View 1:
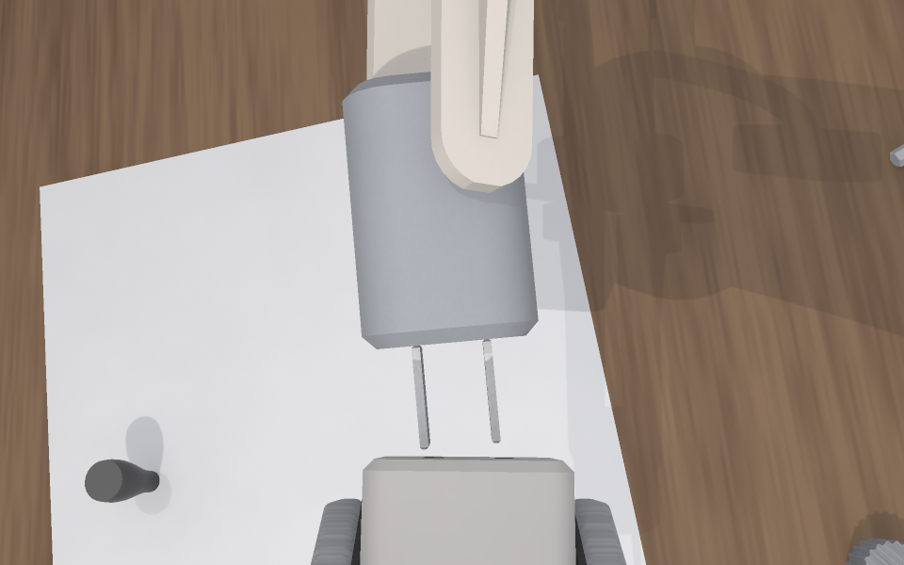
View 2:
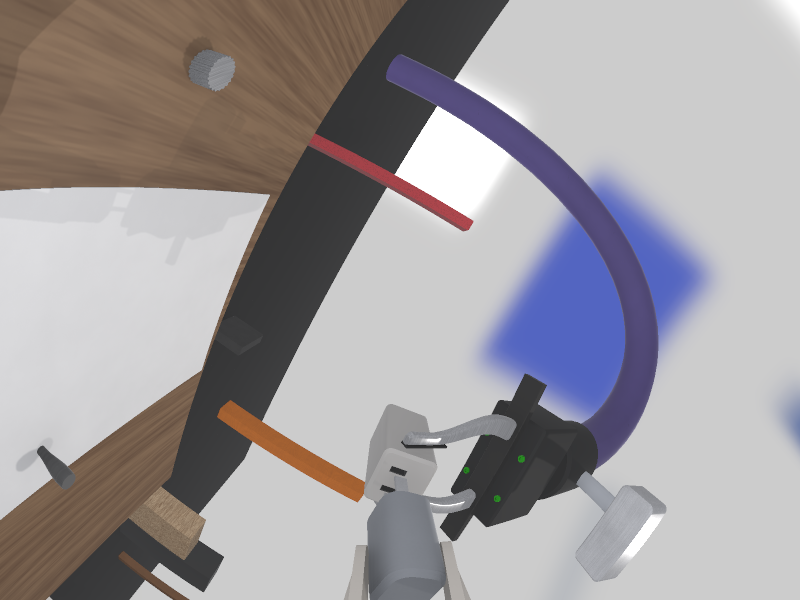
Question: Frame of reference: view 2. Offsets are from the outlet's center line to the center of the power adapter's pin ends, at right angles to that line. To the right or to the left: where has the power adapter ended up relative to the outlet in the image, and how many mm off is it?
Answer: To the right, 0.8 mm
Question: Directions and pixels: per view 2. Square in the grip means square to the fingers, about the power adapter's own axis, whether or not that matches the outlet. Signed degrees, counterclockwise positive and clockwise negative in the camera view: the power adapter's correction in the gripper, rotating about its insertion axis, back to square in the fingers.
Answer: 27°
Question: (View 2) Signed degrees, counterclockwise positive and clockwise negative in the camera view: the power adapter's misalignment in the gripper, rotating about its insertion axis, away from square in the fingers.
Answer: -27°
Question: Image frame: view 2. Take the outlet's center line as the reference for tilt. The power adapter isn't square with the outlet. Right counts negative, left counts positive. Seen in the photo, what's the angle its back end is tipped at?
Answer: -4°
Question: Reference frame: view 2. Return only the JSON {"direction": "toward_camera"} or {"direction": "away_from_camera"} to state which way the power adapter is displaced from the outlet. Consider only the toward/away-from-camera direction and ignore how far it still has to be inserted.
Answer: {"direction": "away_from_camera"}
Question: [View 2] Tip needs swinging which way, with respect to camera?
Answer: Away from the camera.
